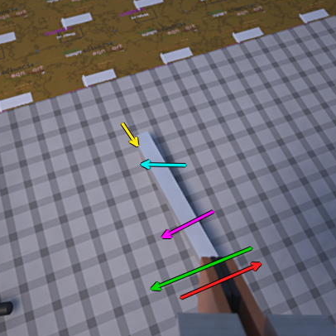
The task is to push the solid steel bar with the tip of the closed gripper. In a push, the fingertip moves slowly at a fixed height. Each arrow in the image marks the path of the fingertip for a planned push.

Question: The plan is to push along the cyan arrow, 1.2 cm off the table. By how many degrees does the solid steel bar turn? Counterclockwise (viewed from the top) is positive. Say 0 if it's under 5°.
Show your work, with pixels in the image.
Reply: The push goes from (184, 165) to (142, 164).
In the image, it goes mostly left.
The center of mass is at (179, 207).
The push's line passes above the center of mass.
Pushing left, above the center of mass, turns it counterclockwise.
Answer: 19
